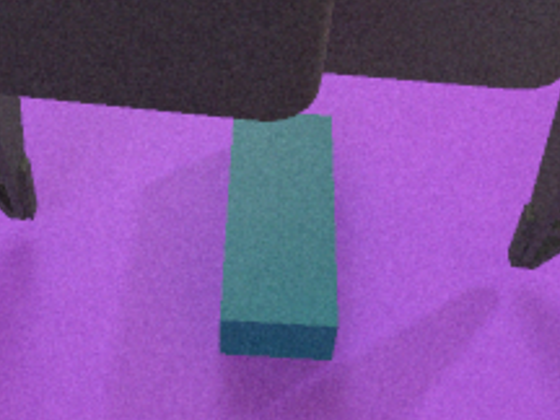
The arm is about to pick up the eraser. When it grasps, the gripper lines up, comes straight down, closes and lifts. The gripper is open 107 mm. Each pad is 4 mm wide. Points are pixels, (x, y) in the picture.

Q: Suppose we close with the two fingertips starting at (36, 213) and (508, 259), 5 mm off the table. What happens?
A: It's held firmly, and lifts cleanly.
